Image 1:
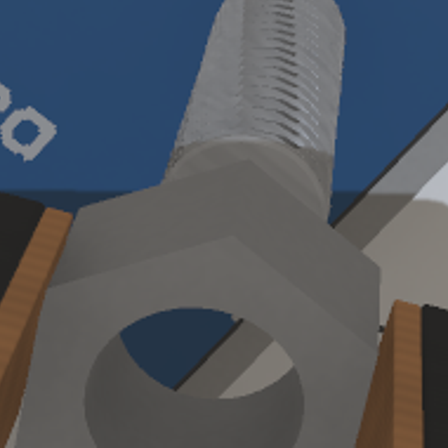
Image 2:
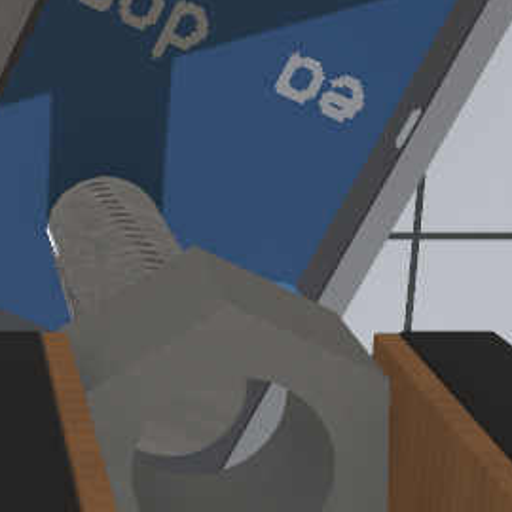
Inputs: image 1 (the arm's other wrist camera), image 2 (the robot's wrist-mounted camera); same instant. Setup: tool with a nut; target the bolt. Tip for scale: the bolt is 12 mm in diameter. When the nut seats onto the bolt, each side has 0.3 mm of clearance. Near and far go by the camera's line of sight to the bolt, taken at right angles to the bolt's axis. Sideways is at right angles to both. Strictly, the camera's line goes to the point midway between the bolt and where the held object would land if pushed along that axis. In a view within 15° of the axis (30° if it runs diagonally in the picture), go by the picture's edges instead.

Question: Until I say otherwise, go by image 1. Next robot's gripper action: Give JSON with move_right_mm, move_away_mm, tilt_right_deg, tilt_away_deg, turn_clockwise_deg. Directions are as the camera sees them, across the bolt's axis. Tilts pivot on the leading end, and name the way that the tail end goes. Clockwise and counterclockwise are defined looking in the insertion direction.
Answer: {"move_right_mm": 0.4, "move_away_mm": -3.3, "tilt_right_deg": 0, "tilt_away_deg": 0, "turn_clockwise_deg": 0}
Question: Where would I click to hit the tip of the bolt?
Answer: (241, 215)
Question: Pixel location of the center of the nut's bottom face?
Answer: (214, 312)
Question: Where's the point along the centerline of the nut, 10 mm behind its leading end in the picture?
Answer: (194, 403)
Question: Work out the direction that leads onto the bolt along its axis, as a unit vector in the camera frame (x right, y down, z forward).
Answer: [-0.03, -0.26, 0.97]
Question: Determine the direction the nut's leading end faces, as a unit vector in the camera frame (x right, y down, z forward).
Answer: [-0.03, -0.26, 0.96]
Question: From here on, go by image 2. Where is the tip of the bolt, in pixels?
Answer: (172, 389)
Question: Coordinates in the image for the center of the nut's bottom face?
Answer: (196, 393)
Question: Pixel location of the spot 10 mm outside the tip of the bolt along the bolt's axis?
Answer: (202, 459)
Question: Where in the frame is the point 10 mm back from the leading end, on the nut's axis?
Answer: (232, 469)
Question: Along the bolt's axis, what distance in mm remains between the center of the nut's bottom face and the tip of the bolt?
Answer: 7.0 mm
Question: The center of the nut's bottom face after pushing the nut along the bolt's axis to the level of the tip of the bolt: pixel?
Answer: (176, 348)
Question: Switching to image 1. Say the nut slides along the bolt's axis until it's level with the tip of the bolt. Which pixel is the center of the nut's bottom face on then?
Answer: (226, 258)
